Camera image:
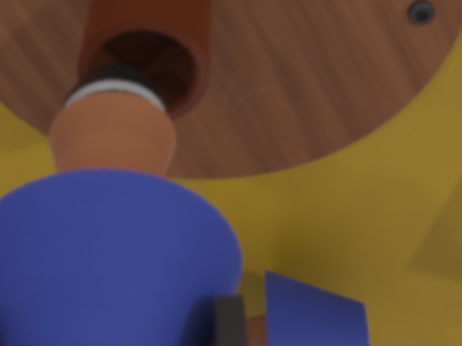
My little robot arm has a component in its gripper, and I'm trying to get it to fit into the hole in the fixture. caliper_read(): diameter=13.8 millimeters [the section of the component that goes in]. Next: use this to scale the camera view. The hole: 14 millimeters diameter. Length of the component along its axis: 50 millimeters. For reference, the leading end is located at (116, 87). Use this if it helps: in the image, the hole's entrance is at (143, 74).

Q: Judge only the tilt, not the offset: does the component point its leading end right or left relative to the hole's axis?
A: Left
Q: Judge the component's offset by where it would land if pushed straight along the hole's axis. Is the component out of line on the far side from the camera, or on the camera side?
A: On the far side from the camera, 2.5 mm.
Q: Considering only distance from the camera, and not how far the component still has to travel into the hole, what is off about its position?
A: It is too far from the camera
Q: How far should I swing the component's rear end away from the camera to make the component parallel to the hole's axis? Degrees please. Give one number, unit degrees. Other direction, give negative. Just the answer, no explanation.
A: -1
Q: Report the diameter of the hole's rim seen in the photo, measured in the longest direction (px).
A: 101 px
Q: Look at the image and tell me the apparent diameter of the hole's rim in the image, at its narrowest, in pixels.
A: 79 px
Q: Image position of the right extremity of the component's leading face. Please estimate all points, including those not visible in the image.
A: (147, 89)
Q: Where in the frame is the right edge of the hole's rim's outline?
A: (193, 79)
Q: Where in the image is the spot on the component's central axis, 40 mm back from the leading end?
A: (99, 322)
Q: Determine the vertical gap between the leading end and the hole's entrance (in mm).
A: 0.4 mm
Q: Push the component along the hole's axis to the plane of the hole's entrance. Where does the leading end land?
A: (117, 85)
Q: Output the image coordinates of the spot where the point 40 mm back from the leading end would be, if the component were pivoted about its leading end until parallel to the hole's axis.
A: (83, 318)
